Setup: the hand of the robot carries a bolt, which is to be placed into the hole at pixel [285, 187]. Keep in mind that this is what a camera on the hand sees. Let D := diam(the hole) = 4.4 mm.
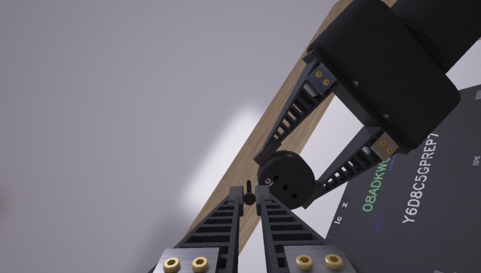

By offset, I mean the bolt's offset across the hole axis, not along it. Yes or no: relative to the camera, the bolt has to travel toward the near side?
No

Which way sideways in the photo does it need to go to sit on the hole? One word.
right
